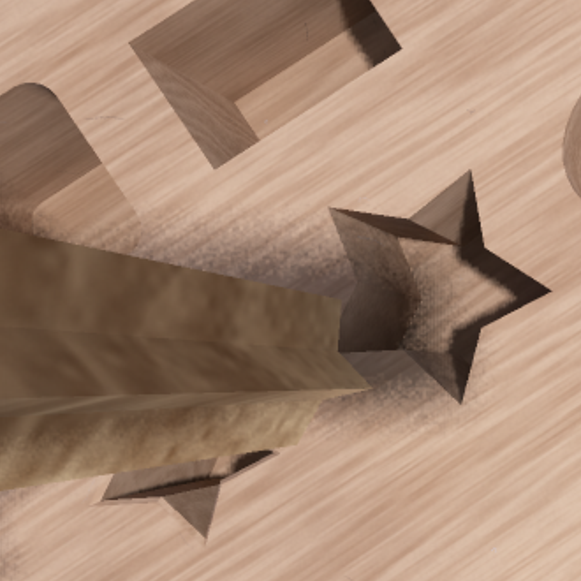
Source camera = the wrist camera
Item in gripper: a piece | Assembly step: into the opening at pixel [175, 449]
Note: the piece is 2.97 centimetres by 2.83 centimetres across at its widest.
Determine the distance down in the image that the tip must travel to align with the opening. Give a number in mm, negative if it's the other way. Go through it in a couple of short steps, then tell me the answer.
Tip at (295, 365), opening at (175, 449)
Gap along the axis ≈ 10.9 mm
Pushed straight in, it lands at (325, 365)
Its miss has a component of 73.9 px up in the image
Scale that way ≈ 4.77 px/mm
Offset = 73.9 / 4.77 = 15.5 mm
Answer: 15.5
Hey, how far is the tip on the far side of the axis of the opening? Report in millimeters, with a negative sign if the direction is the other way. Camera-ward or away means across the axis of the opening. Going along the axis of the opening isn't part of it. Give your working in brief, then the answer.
Tip at (295, 365), opening at (175, 449)
Gap along the axis ≈ 10.9 mm
Pushed straight in, it lands at (325, 365)
Its miss has a component of 155.1 px towards the camera
Scale that way ≈ 4.86 px/mm
Offset = 155.1 / 4.86 = 31.9 mm
Answer: -31.9
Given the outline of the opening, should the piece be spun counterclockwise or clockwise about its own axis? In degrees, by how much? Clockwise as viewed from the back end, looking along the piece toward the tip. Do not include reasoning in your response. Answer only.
counterclockwise, 15°
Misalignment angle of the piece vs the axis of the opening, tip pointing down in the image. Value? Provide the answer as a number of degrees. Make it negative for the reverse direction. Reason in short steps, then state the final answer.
Tip at (295, 365)
50 mm back along its center line: (65, 357)
If it were straight, that would be at (64, 358)
The difference has a component of 0.5 px up in the image
At about 7.88 px/mm, that's 0.5 / 7.88 = 0.1 mm
Its back end leans asin(0.1 / 50) = 0° that way
Answer: 0
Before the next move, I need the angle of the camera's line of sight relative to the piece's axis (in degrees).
30°
